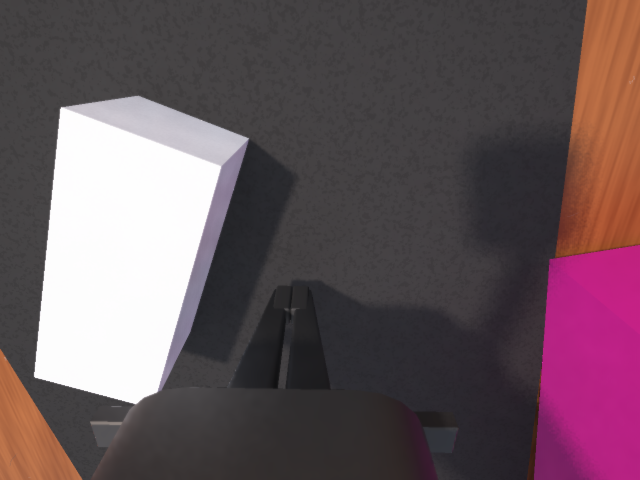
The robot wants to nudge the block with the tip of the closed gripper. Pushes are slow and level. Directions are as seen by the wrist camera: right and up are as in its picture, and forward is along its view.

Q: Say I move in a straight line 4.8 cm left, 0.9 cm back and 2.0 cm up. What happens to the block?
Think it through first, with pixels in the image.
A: The push goes from (293, 292) to (176, 247).
In the image, it goes mostly left.
The center of mass is at (145, 253). Projected to the push's height, it's at (155, 242).
The push's line passes through the center of mass.
Pushing left, through the center of mass, slides it with almost no turn.
Answer: It slides along with almost no turn.
